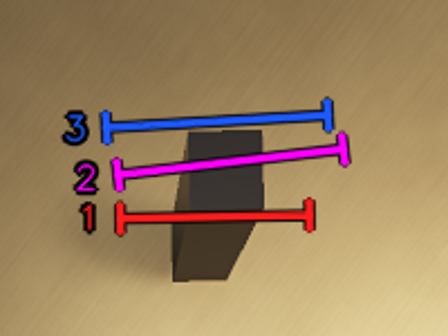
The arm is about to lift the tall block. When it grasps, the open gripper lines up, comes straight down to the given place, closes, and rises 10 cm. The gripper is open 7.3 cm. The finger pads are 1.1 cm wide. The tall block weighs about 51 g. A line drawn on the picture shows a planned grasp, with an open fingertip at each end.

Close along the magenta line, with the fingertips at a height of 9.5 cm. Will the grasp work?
No
